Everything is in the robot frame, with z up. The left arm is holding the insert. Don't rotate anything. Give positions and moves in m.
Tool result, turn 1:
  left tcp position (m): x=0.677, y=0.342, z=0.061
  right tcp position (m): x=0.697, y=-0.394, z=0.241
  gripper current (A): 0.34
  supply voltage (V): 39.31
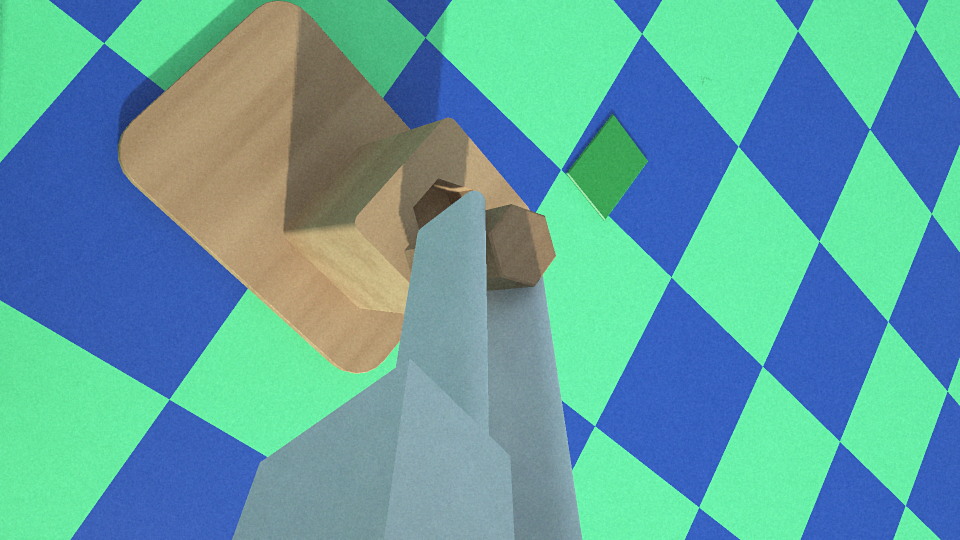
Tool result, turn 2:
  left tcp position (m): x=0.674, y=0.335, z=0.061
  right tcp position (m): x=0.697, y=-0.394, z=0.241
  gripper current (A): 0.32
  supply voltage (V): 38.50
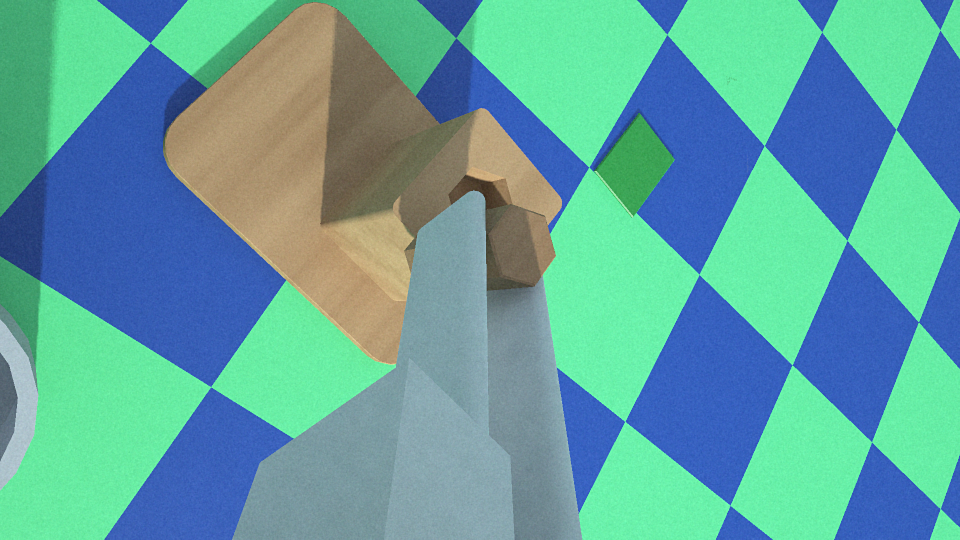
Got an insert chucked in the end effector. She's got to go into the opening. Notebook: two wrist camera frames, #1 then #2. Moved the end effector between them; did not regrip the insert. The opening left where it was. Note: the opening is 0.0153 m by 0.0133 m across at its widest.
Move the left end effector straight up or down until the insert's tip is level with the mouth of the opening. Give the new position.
x=0.674, y=0.335, z=0.058

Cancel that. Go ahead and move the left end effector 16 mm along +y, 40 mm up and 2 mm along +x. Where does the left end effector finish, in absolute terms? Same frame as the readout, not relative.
x=0.676, y=0.351, z=0.101

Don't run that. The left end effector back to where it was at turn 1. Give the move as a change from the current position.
x=0.003, y=0.007, z=0.000
